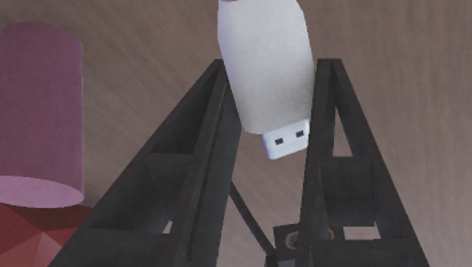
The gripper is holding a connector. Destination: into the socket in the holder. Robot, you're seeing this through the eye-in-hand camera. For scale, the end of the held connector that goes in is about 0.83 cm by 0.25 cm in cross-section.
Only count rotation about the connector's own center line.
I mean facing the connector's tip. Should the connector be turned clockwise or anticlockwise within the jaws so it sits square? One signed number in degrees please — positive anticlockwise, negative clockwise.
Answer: 26
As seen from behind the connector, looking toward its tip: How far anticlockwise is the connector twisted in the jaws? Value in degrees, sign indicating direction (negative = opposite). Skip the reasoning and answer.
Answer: 26
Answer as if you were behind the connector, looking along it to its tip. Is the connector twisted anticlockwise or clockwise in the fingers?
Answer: Anticlockwise
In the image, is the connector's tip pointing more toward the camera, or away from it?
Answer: Away
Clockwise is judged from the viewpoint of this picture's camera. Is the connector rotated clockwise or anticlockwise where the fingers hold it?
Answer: Anticlockwise
